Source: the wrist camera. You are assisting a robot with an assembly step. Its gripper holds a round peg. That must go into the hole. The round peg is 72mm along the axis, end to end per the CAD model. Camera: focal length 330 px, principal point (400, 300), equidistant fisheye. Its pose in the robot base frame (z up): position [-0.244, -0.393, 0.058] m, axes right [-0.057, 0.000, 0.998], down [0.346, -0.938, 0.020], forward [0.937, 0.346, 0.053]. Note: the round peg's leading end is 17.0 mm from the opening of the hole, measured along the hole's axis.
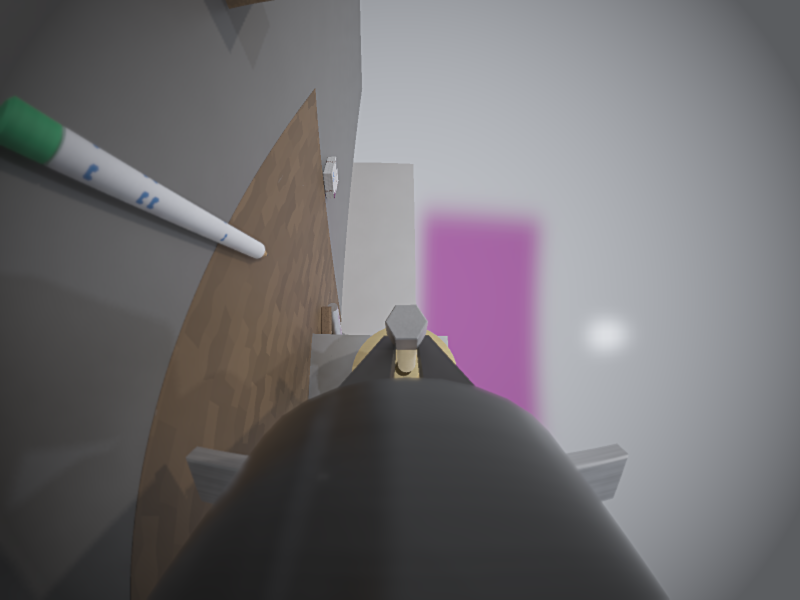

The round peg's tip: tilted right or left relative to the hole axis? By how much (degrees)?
Right, 4°

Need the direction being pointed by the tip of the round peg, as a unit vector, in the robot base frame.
[0.99, -0.09, 0.08]

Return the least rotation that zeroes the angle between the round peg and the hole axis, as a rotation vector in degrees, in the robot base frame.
[0, 4, 5]

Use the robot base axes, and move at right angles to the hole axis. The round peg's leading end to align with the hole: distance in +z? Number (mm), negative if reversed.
-1

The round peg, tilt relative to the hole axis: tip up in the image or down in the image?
Down

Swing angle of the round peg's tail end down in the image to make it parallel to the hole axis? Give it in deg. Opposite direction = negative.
+5

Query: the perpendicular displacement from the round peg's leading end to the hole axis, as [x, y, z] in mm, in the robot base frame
[0.0, 0.1, -0.9]
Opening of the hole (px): (403, 367)
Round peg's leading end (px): (406, 363)
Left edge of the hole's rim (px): (394, 367)
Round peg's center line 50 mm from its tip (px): (406, 338)
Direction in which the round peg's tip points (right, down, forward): [0.02, 0.43, 0.90]
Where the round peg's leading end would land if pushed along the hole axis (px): (404, 367)
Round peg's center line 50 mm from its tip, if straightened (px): (414, 347)
